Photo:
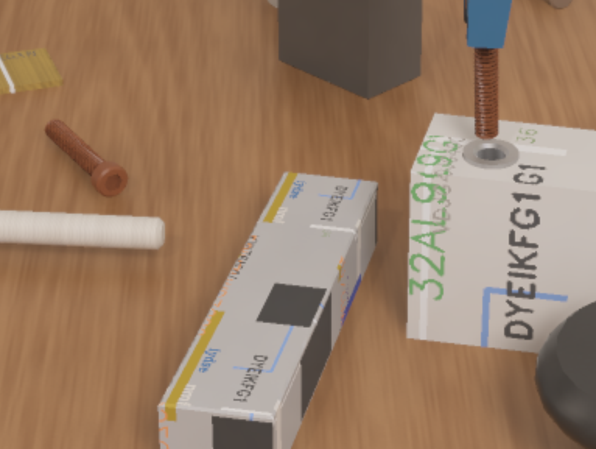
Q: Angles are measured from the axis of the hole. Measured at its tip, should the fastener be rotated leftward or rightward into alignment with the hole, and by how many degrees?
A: Leftward, 2°
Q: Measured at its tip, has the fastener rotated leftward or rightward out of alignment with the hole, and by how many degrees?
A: Rightward, 2°
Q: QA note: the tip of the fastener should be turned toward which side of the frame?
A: Left
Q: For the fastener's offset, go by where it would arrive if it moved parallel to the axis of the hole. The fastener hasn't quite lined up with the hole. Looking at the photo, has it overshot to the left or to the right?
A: It has overshot to the left.
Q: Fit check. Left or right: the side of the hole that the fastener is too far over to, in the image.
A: Left
